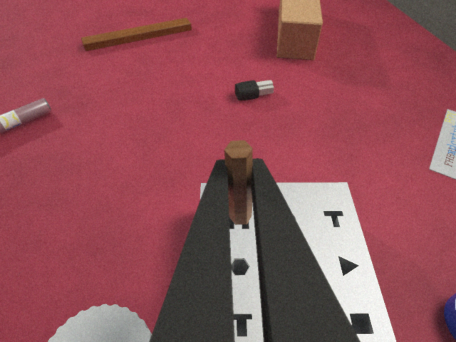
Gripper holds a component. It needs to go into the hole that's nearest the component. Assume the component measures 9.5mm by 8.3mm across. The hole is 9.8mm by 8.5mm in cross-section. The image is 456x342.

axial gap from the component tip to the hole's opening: 44.9 mm
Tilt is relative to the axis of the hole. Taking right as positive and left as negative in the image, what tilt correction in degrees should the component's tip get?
-3°
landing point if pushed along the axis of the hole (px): (237, 264)
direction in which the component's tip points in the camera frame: [0.04, 0.66, 0.75]
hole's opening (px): (239, 266)
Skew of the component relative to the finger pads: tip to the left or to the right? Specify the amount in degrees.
right, 3 deg
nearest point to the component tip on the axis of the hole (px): (243, 219)
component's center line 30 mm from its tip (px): (239, 168)
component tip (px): (240, 216)
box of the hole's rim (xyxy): [230, 259, 248, 274]
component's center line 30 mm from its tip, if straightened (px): (243, 169)
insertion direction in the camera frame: [-0.01, 0.65, 0.76]
